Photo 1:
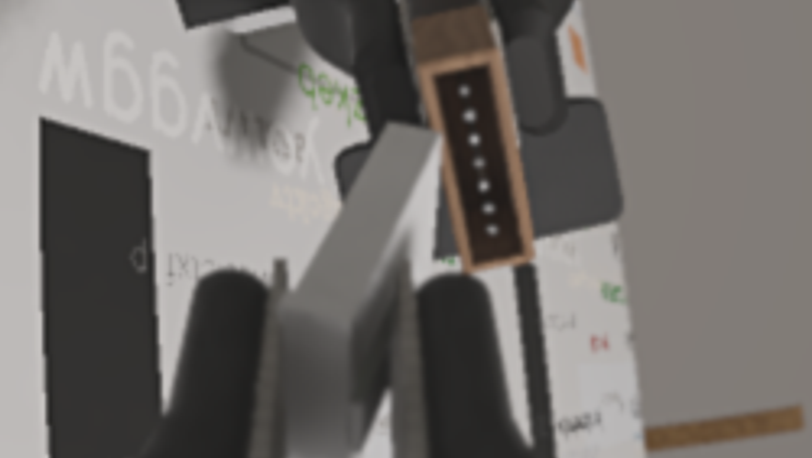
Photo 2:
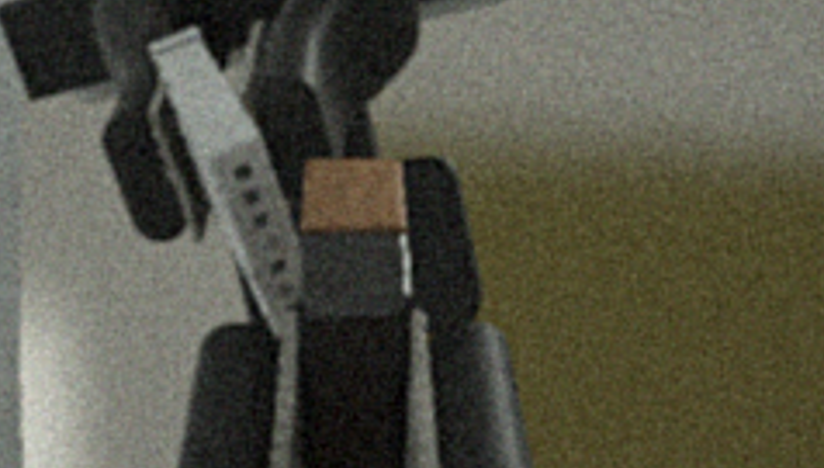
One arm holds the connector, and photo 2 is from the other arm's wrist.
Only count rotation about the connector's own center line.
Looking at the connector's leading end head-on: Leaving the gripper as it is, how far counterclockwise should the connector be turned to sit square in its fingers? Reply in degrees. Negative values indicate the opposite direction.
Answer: 0.2

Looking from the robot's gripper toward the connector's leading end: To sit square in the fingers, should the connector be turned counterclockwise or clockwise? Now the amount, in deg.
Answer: clockwise, 0.2 degrees

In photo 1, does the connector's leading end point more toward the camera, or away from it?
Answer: away

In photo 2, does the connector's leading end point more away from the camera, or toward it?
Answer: toward
